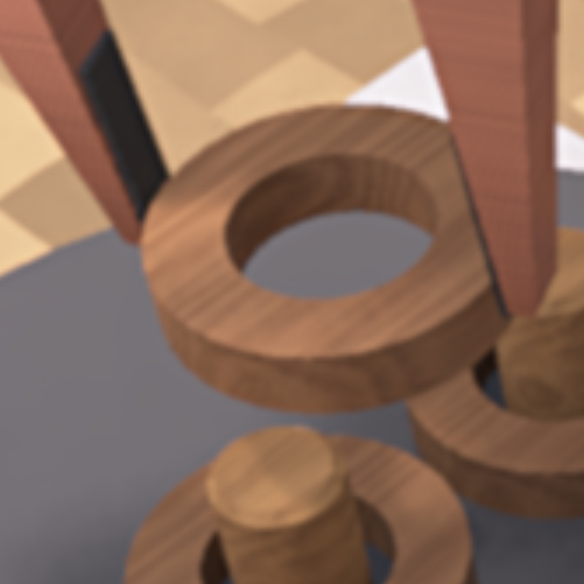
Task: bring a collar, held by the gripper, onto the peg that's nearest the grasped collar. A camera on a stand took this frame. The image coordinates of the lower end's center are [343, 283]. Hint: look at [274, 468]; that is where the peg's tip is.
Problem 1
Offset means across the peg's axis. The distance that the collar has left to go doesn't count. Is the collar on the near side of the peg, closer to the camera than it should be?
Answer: No

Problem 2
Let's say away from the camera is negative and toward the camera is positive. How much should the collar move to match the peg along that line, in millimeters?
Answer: +7.6 mm

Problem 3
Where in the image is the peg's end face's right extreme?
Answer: [331, 455]

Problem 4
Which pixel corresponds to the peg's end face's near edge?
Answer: [283, 509]

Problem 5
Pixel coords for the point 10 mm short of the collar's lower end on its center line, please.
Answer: [334, 239]

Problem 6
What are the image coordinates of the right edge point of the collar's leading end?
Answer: [523, 245]

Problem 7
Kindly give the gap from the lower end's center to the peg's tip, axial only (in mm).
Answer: 32.4

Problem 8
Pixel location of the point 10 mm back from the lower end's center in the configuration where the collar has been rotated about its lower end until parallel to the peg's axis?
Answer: [334, 239]

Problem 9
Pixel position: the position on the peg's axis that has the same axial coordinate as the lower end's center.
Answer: [240, 336]

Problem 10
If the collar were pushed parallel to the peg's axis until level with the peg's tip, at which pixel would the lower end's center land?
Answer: [372, 415]

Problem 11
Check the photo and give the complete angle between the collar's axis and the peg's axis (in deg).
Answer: 0.0
